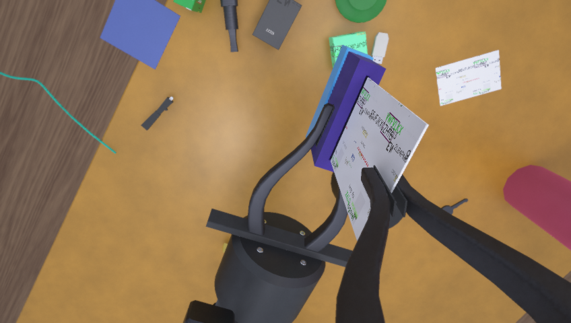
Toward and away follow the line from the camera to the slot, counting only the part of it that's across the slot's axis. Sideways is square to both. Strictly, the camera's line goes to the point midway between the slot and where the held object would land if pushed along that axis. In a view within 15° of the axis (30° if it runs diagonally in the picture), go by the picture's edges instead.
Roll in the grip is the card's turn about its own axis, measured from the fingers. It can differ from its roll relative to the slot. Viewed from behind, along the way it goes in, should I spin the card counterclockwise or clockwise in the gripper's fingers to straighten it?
counterclockwise
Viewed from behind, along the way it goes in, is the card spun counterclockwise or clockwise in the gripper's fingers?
clockwise
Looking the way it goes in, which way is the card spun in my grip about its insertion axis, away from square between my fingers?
Clockwise
